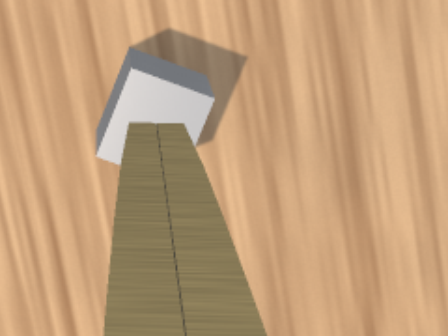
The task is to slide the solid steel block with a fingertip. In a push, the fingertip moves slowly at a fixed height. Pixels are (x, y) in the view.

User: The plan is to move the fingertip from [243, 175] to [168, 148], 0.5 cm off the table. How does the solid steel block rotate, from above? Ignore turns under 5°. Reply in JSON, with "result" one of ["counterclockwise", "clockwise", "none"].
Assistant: {"result": "clockwise"}
